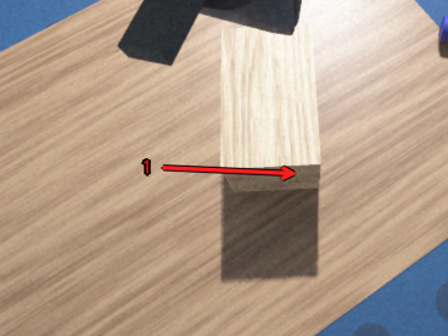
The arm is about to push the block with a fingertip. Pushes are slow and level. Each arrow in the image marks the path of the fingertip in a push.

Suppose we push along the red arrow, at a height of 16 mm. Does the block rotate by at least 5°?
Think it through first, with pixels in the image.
The push goes from [164, 167] to [292, 173].
In the image, it goes mostly right.
The center of mass is at [271, 110]. Projected to the push's height, it's at [272, 116].
The push's line passes below the center of mass.
Pushing right, below the center of mass, turns it counterclockwise.
Answer: Yes.
